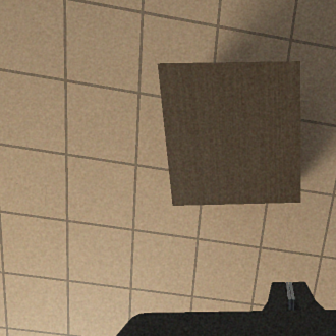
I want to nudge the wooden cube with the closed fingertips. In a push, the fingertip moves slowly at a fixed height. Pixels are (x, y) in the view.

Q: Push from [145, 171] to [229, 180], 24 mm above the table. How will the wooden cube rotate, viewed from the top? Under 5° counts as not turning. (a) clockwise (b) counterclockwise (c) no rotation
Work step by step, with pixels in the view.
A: In the view, it goes mostly right.
The center of mass is at [239, 139].
The push's line passes below the center of mass.
Pushing right, below the center of mass, turns it counterclockwise.
Answer: b
